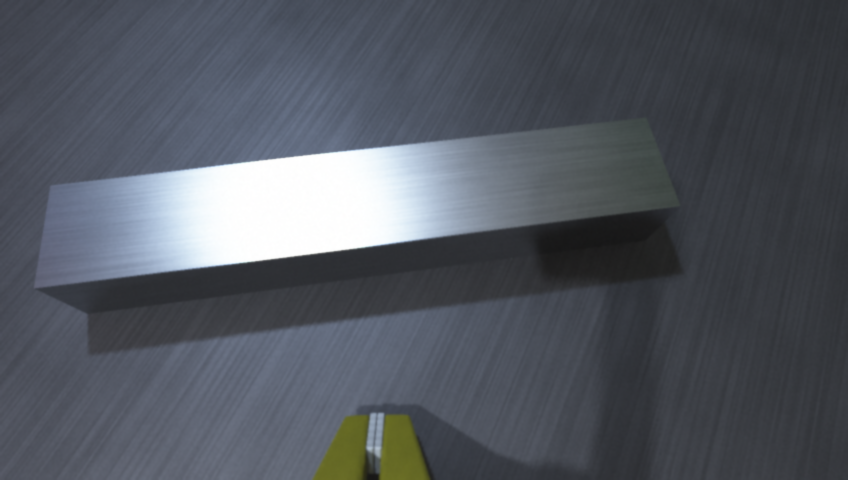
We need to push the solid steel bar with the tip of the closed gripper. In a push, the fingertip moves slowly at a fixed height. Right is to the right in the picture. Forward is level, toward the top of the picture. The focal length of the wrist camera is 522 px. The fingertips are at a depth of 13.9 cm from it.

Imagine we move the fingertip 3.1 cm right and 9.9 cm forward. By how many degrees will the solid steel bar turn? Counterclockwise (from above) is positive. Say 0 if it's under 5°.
29

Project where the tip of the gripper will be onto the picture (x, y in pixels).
[477, 120]

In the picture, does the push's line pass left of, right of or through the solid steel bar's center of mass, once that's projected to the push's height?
Right of it
